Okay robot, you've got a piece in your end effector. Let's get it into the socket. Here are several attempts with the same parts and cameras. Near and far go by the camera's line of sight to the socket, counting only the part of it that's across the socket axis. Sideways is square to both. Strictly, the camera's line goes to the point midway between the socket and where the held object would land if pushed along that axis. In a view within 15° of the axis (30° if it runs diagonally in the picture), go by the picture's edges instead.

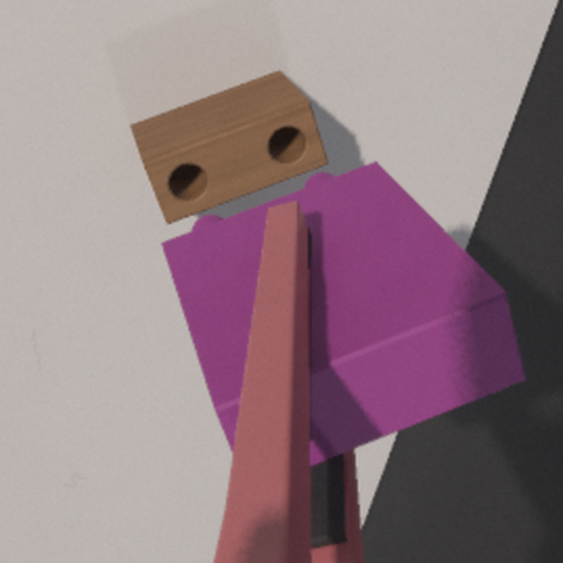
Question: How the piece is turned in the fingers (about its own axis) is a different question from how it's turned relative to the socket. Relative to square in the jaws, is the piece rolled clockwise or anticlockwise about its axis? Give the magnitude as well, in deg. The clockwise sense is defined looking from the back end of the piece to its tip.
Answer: 0°

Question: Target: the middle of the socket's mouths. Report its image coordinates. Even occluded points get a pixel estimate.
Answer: x=238, y=164

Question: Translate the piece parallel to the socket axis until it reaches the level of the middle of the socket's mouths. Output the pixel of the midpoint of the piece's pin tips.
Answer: x=238, y=164

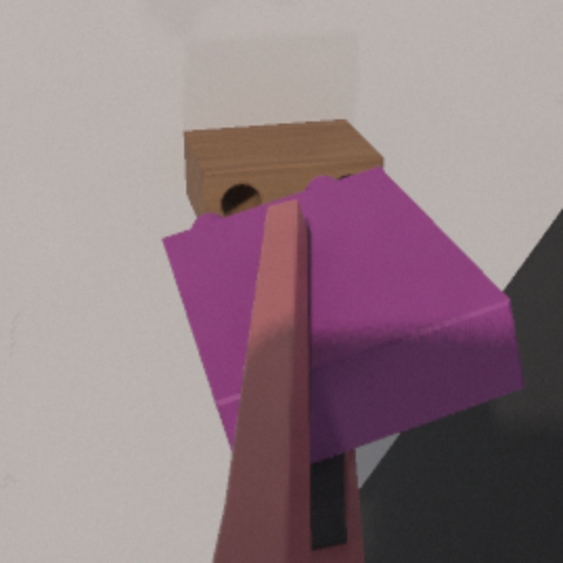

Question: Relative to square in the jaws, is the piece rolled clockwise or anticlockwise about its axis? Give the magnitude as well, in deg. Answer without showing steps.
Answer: Clockwise, 3°

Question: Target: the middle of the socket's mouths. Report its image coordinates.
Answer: x=296, y=199

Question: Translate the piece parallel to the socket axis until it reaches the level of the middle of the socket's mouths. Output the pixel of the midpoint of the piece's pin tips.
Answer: x=251, y=185

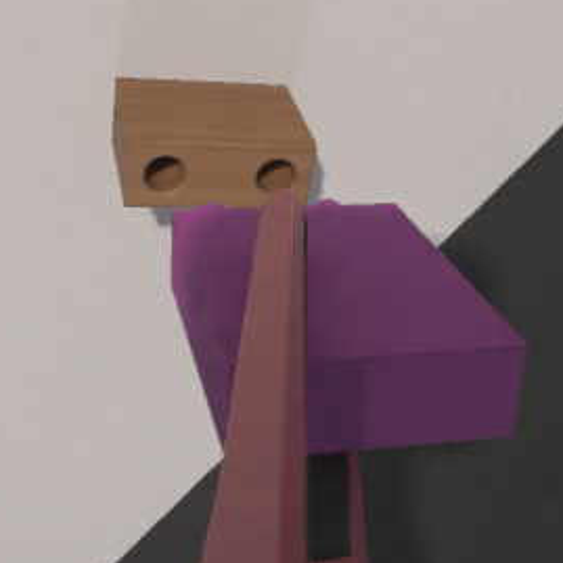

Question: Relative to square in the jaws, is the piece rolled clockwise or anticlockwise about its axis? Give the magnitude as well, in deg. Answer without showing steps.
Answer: Clockwise, 20°

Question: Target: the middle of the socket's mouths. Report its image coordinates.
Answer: x=221, y=177

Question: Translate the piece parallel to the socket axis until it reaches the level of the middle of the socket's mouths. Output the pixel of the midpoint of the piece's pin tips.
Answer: x=253, y=180

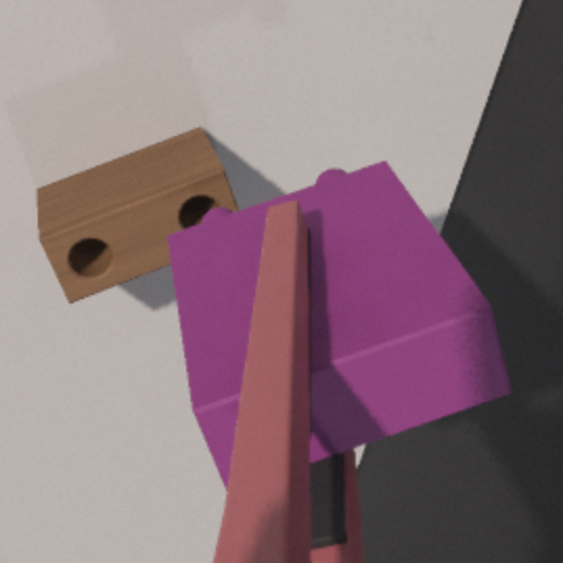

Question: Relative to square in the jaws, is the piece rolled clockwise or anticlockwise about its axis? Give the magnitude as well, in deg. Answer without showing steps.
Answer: 0°

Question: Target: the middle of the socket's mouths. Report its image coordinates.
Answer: x=146, y=237

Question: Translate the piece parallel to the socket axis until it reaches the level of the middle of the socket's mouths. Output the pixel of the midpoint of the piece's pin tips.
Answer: x=268, y=191

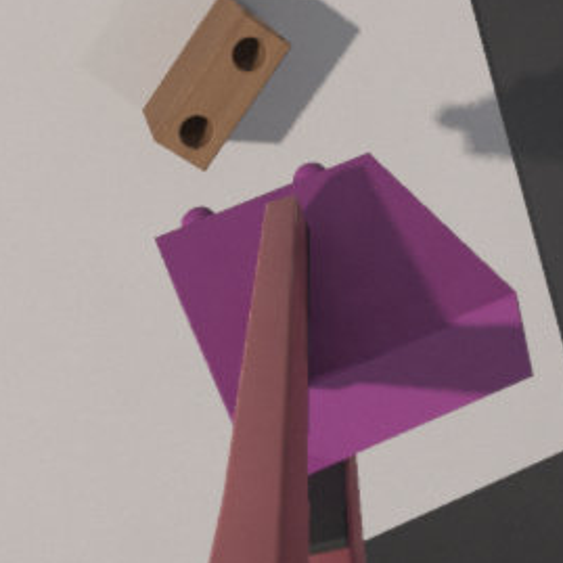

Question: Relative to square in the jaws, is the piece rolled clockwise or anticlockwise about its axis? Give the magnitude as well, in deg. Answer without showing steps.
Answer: 0°

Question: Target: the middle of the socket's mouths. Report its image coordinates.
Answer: x=223, y=93

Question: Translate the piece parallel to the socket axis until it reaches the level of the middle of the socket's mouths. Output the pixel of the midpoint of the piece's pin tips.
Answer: x=203, y=113

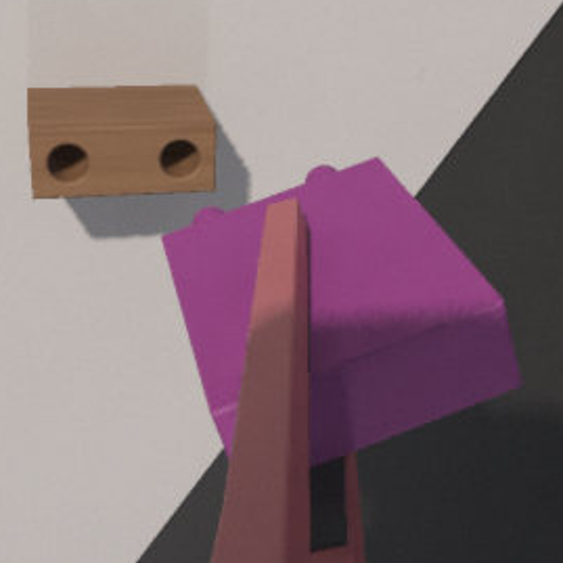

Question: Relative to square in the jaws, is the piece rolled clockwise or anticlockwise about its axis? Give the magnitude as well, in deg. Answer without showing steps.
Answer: 0°

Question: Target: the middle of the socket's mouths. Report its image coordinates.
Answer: x=125, y=162

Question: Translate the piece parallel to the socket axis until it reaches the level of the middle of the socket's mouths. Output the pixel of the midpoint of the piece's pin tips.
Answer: x=243, y=158
